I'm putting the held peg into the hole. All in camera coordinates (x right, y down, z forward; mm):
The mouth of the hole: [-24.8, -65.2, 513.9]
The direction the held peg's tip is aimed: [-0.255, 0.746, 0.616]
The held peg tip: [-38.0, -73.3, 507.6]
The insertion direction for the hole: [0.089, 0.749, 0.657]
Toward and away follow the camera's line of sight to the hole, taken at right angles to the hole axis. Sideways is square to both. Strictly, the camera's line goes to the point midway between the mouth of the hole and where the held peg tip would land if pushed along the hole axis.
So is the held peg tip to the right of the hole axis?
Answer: No
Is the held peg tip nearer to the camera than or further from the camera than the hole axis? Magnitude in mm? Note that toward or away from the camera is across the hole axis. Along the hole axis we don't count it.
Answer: Further, 2 mm
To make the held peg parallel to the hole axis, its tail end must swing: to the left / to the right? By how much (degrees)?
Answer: Left, 19.9°
